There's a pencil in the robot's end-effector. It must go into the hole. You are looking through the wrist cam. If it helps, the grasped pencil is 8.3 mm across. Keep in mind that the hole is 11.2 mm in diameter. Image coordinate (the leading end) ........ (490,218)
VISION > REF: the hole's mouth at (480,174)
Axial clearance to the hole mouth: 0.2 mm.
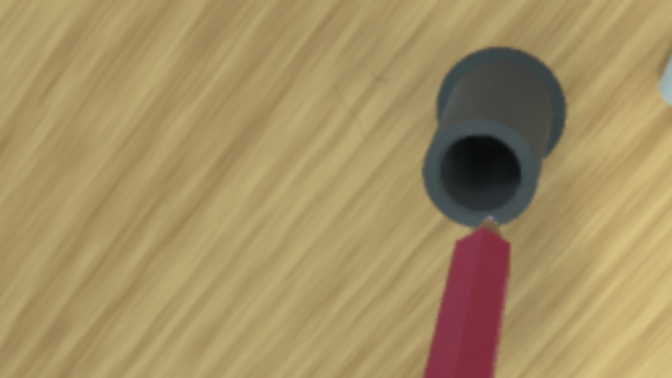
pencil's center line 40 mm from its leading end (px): (466,341)
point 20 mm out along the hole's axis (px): (462,228)
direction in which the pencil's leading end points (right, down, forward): [0.01, -0.35, 0.94]
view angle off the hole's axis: 20.6 degrees
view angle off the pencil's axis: 21.0 degrees
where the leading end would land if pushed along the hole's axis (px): (490,218)
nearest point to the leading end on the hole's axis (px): (480,175)
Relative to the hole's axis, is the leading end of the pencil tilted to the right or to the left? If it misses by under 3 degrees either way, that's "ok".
ok
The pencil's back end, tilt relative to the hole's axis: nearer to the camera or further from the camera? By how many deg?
nearer, 1.0 degrees
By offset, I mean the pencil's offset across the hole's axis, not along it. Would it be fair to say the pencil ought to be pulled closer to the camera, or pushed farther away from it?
pulled
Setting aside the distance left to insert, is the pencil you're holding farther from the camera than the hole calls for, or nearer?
Farther
